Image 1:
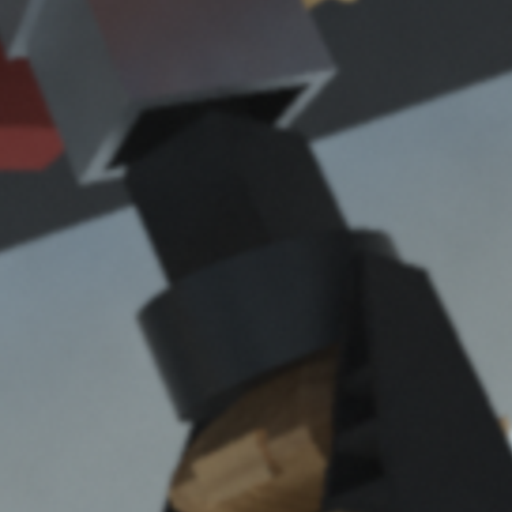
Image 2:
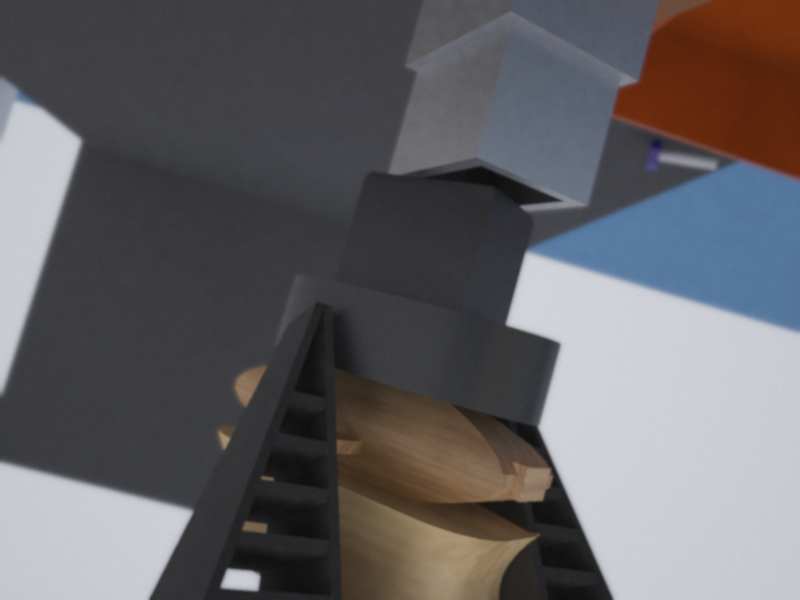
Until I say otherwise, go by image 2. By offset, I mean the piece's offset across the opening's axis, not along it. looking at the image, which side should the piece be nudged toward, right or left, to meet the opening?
right
